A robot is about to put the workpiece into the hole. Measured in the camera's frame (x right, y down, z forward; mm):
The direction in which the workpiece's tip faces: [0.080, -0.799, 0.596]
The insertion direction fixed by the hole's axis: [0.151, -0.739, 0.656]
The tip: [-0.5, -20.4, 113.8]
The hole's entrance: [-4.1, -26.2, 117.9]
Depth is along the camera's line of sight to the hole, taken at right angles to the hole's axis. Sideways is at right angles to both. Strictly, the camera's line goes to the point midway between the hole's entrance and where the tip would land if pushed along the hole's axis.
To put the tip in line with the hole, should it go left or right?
Left
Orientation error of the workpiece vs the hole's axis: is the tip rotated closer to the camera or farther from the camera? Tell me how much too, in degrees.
Closer, 4°
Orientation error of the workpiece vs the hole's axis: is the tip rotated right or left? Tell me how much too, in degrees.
Left, 5°
